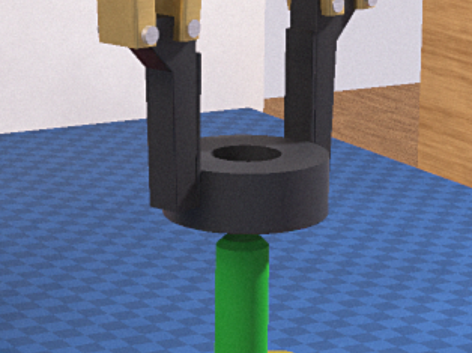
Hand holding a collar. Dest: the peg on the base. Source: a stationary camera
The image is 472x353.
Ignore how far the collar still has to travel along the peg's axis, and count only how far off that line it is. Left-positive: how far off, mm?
-0.7 mm
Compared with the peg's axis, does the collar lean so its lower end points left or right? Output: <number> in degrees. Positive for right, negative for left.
0
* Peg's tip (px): (242,237)
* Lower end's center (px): (245,212)
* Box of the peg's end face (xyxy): [223, 231, 261, 242]
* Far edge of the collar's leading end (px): (245,191)
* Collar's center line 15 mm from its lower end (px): (246,157)
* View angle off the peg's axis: 74 deg
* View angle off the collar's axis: 75 deg
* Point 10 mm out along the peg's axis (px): (243,200)
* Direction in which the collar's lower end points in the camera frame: [-0.01, 0.98, 0.21]
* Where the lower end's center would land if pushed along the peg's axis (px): (245,236)
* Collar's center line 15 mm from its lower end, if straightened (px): (246,157)
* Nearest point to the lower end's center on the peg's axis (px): (242,213)
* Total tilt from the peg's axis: 0 deg
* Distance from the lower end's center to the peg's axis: 1.1 mm
